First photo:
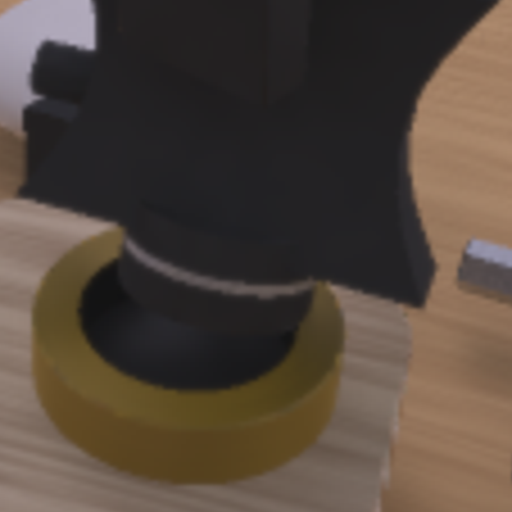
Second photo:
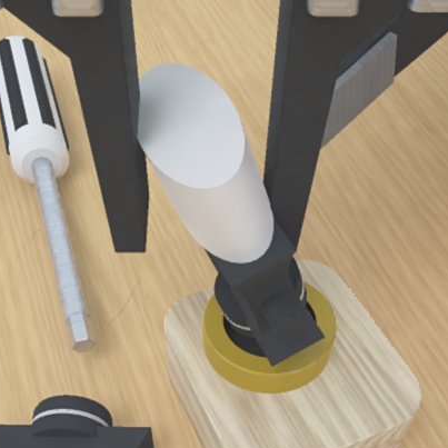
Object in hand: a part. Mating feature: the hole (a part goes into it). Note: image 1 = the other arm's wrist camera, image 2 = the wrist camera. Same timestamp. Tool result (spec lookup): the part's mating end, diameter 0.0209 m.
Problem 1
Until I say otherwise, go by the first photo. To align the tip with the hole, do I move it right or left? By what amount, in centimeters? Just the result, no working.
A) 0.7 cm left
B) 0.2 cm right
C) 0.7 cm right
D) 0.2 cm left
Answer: D
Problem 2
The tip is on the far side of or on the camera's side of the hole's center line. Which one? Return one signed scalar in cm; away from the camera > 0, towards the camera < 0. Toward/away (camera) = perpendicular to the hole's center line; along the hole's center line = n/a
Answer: -0.1
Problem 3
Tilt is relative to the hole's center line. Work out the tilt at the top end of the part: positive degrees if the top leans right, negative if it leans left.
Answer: +7°
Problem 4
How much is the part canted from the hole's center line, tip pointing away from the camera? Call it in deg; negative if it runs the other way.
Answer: -19
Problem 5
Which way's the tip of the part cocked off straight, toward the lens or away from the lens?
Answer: Toward
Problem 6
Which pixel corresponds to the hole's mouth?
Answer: (187, 313)
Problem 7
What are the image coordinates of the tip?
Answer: (211, 293)
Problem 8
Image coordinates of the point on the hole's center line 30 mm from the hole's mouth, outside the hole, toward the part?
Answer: (204, 81)
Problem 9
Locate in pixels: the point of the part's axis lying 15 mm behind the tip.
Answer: (238, 161)
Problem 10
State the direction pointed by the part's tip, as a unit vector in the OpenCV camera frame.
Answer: [-0.15, 0.95, 0.27]
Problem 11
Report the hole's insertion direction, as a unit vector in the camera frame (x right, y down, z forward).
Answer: [0.01, 0.83, 0.55]
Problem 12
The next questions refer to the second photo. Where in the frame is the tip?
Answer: (266, 304)
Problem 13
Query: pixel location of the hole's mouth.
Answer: (269, 320)
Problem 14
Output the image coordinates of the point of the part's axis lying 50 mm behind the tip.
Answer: (199, 154)
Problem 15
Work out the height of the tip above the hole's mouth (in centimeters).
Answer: 0.4 cm
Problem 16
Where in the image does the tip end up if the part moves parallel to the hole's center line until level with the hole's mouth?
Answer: (265, 313)
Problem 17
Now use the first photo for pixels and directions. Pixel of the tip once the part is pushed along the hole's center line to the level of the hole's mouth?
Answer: (209, 318)
